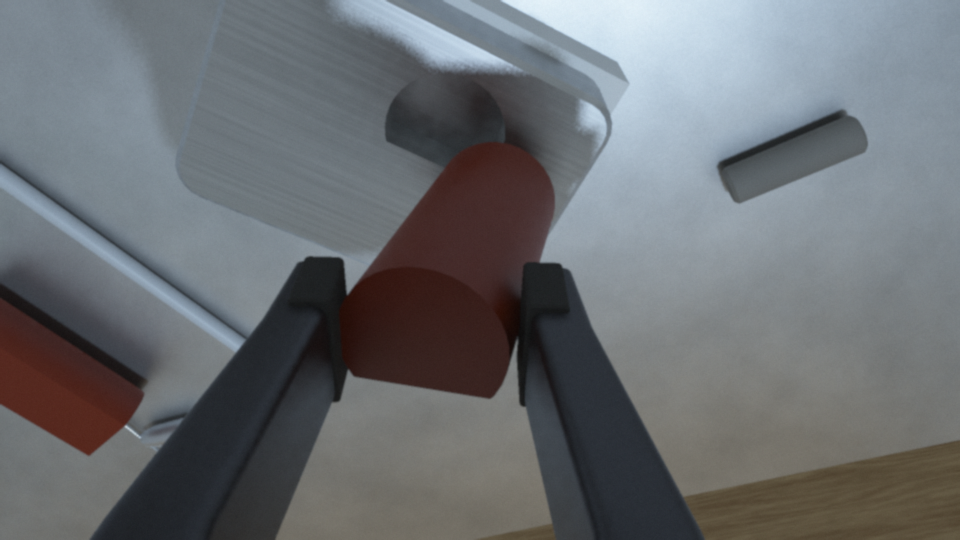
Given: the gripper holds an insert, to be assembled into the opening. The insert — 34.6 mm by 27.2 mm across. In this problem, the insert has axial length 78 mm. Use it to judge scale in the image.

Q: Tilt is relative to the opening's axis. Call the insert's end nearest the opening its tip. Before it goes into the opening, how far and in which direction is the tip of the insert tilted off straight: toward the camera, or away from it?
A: 5° away from the camera
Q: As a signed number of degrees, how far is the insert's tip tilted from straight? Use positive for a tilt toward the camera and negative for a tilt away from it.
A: -5°
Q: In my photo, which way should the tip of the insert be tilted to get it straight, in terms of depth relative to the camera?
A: Toward the camera
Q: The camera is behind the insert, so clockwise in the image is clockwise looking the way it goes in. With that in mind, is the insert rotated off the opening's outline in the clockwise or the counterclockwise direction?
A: It's rotated off in the counterclockwise direction.
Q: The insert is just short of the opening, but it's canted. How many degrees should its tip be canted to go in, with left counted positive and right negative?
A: +12°
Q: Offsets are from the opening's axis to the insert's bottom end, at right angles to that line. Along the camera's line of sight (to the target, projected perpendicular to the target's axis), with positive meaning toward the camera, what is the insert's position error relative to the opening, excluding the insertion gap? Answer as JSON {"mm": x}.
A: {"mm": -15.7}
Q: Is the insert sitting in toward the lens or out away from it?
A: out
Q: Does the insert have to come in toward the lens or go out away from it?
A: in
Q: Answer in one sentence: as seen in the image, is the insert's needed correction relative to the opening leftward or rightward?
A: Its needed correction is leftward.
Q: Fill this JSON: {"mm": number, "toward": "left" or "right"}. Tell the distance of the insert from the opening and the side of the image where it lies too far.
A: {"mm": 15.4, "toward": "right"}
